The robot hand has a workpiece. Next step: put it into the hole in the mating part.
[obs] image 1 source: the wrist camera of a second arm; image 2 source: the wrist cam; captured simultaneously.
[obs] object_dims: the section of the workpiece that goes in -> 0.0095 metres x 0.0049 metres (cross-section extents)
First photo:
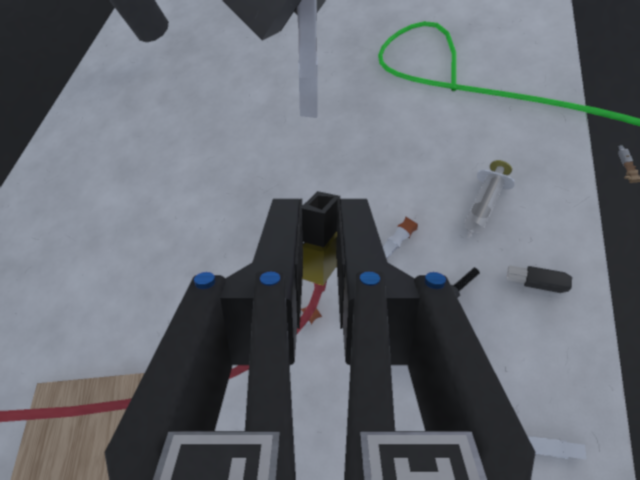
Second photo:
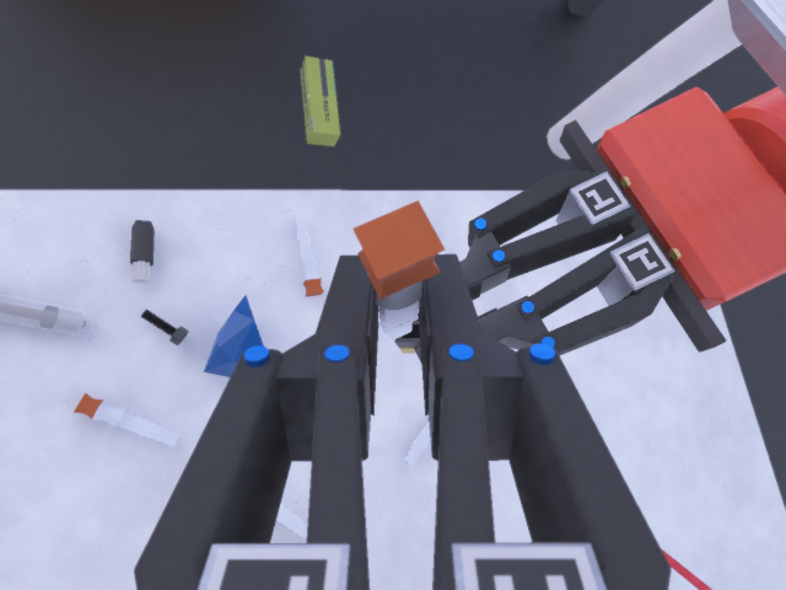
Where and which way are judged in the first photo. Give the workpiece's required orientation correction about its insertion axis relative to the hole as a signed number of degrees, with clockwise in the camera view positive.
25°
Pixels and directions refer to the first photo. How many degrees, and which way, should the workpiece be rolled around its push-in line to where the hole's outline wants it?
25° clockwise.
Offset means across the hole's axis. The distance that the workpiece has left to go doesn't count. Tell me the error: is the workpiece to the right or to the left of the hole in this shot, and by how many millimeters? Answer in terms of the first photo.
To the left, 3.6 millimeters
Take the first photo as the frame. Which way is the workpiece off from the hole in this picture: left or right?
left
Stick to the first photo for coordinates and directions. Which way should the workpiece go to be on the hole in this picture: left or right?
right
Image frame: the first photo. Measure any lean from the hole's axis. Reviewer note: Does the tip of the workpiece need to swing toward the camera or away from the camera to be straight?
The tip needs to swing 7° toward the camera.
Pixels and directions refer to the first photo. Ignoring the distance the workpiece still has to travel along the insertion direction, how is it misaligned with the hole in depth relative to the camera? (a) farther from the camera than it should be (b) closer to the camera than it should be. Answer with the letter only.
a
